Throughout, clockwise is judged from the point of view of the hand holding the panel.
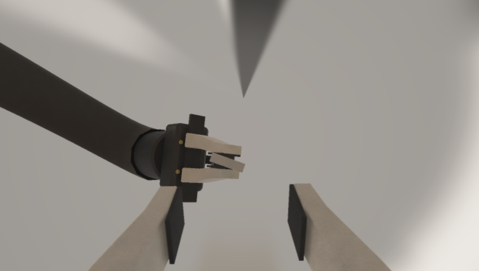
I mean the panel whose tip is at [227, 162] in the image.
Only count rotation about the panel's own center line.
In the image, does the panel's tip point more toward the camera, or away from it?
toward
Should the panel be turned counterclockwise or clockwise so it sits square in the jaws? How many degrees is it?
clockwise, 14°
